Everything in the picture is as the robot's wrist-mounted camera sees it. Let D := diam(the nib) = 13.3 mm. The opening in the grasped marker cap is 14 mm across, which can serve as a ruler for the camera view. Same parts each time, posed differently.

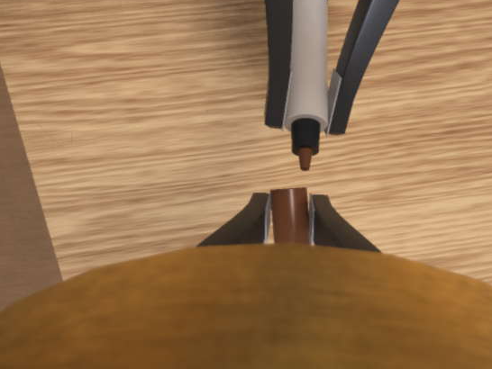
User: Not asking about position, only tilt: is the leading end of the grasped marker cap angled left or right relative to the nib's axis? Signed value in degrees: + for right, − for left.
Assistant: -6
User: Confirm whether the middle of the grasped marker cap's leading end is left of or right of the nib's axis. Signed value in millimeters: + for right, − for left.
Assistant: -7.2
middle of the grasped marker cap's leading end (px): [288, 188]
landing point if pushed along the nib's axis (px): [288, 180]

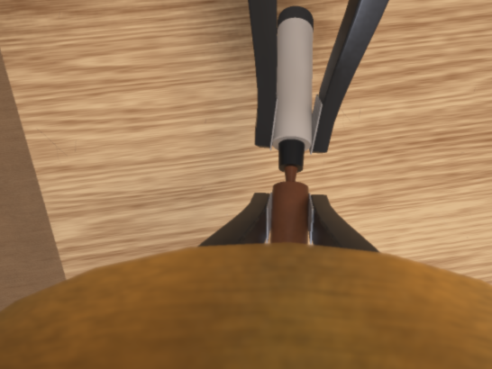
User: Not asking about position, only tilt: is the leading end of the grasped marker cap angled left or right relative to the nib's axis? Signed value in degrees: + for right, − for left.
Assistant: 0
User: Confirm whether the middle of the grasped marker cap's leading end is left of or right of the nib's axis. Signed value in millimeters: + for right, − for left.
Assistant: +0.1
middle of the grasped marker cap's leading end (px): [290, 187]
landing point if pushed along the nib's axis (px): [290, 185]

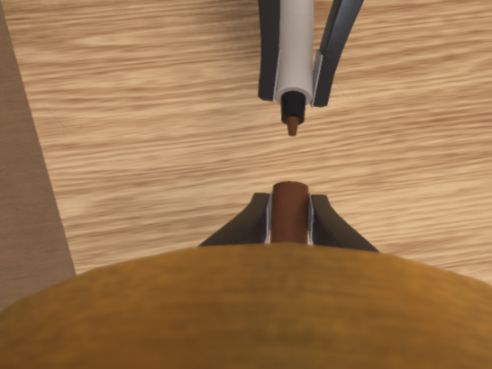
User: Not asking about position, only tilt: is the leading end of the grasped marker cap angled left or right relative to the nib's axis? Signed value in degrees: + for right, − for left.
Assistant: 0
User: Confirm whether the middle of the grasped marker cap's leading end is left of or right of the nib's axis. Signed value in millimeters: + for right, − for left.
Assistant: 0.0
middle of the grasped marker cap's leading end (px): [290, 187]
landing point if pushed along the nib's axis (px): [292, 134]

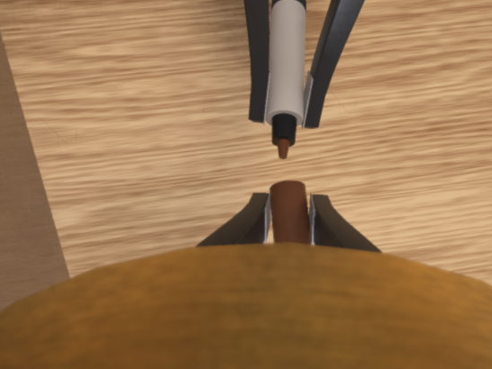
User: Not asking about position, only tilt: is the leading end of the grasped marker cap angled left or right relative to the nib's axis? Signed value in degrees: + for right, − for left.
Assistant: -7
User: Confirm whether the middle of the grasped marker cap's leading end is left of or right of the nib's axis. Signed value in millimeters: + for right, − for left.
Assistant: +2.8
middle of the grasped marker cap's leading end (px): [287, 187]
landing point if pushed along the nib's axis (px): [288, 156]
